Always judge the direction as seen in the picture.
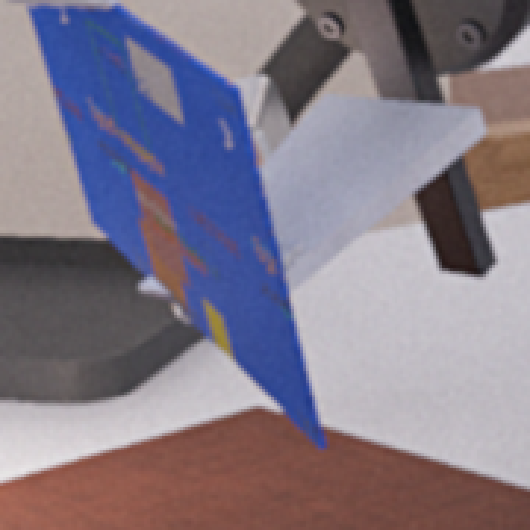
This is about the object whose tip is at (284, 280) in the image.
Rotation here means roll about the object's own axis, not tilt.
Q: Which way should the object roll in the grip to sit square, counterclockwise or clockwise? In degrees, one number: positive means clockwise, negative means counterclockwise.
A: -7
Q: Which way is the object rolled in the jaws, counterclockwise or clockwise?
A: clockwise
